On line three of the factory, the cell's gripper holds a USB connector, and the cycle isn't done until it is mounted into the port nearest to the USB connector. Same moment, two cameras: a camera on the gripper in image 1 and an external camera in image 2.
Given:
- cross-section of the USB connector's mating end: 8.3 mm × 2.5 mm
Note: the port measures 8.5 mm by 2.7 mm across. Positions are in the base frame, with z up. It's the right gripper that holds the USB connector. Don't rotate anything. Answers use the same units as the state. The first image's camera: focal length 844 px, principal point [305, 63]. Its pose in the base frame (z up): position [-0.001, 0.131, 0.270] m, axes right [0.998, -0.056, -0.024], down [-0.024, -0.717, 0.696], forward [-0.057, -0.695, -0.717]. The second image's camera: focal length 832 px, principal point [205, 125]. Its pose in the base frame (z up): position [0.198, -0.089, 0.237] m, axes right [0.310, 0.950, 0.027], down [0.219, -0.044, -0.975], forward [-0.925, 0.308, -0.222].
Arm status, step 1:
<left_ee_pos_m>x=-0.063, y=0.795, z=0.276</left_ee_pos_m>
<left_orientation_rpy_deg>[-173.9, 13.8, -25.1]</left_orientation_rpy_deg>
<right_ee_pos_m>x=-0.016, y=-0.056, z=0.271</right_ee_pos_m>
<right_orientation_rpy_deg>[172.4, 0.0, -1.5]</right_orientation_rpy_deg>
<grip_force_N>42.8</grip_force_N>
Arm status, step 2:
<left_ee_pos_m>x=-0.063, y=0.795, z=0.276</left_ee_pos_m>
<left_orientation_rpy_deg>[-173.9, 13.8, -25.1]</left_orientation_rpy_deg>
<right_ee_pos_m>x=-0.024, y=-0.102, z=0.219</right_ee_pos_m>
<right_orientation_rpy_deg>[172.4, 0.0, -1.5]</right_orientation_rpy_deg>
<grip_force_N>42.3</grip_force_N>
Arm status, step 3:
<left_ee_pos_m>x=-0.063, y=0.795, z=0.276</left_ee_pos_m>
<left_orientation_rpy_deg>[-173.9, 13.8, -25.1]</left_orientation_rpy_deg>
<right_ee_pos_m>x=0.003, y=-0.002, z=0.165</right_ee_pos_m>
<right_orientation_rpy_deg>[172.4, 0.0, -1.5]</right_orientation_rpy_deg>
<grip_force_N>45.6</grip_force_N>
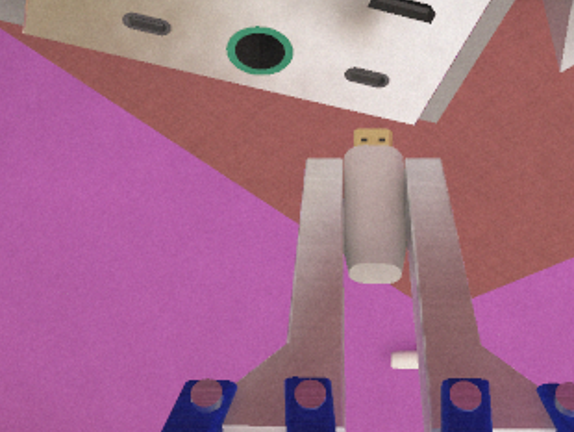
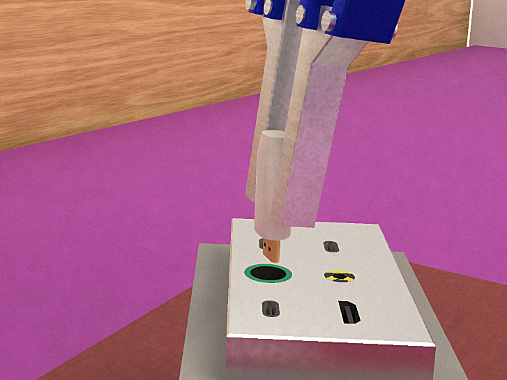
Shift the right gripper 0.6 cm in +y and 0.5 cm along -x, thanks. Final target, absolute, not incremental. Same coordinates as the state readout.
x=-0.002, y=0.004, z=0.165
